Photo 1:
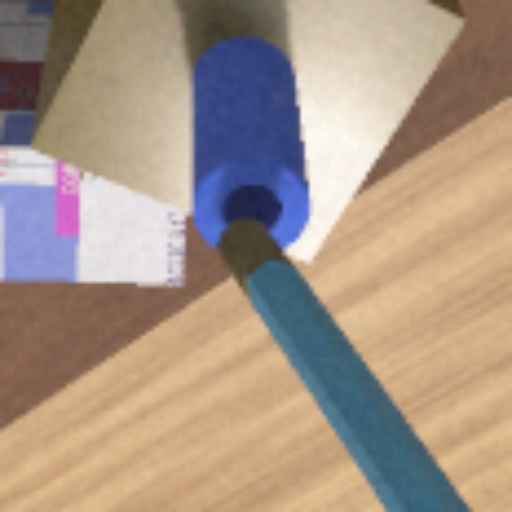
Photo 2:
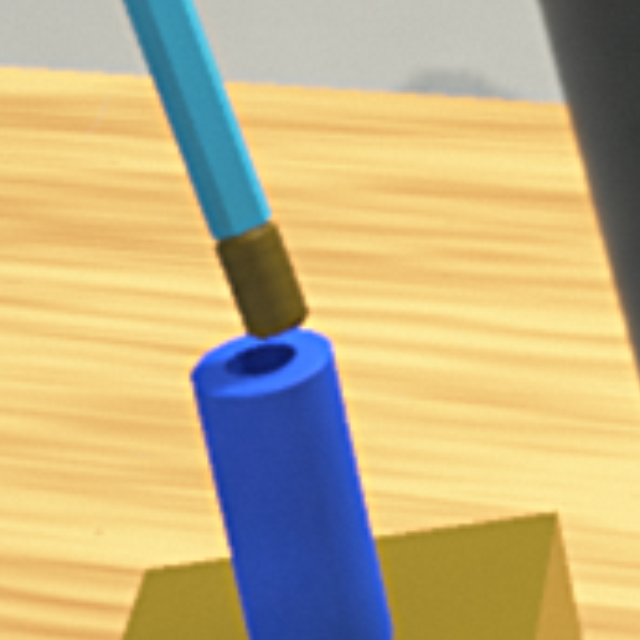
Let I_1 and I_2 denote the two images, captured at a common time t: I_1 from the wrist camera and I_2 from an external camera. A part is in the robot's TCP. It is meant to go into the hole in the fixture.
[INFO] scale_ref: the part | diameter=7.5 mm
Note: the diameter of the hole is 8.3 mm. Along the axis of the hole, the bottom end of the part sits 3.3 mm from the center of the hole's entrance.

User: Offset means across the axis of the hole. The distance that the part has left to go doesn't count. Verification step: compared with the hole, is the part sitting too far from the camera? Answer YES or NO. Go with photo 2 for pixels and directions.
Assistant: NO

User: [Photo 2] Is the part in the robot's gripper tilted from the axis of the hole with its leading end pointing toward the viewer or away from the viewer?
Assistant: toward

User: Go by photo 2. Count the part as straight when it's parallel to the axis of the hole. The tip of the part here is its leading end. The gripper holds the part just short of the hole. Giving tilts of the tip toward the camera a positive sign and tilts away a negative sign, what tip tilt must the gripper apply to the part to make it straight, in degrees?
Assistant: -16°

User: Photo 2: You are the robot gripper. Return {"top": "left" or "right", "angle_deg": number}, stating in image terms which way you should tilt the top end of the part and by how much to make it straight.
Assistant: {"top": "right", "angle_deg": 8}

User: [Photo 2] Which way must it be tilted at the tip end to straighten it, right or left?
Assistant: left

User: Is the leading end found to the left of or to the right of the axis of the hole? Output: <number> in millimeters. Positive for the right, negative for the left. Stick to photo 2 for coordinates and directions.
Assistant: +3

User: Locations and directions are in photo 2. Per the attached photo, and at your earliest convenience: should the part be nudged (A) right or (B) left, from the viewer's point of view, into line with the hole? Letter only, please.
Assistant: B
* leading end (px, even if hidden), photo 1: (240, 239)
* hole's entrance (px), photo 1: (251, 210)
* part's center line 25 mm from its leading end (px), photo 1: (305, 331)
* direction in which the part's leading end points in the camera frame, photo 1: [-0.30, -0.59, 0.75]
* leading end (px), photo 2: (281, 331)
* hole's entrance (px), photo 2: (260, 359)
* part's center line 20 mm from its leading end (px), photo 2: (220, 168)
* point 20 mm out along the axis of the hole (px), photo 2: (226, 201)
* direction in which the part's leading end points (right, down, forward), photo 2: [0.32, 0.94, 0.12]
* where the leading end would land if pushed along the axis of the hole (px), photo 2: (286, 356)
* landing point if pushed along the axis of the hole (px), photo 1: (240, 226)

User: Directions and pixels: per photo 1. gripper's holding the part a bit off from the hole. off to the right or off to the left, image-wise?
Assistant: to the left

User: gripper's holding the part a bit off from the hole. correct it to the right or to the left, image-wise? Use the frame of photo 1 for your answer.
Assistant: to the right

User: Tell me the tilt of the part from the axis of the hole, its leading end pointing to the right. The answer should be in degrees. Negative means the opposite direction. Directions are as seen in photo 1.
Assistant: -17

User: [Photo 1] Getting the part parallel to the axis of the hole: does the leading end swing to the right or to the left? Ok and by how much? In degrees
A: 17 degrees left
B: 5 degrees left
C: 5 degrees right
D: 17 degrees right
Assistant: D
